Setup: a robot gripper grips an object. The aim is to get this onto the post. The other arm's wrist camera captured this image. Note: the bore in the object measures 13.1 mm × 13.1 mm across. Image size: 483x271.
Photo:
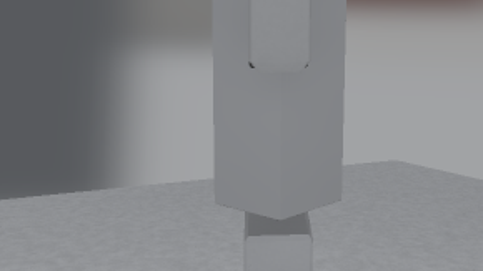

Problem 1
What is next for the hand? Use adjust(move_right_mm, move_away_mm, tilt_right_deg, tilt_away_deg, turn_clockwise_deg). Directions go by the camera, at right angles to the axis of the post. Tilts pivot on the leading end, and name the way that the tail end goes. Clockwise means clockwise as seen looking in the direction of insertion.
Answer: adjust(0.1, -0.1, 0, 0, 0)
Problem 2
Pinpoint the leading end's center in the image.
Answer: (277, 185)
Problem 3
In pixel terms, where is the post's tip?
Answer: (277, 219)
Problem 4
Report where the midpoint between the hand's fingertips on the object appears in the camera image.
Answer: (275, 48)
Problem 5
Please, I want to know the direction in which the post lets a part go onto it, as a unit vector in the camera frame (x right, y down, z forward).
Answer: [-0.01, 0.99, 0.15]
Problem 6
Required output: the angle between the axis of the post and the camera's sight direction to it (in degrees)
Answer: 61.0
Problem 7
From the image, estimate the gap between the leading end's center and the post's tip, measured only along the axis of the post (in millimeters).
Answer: 6.9
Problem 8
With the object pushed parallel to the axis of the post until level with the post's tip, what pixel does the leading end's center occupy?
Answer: (276, 219)
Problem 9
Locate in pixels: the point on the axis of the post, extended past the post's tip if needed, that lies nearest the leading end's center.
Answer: (277, 186)
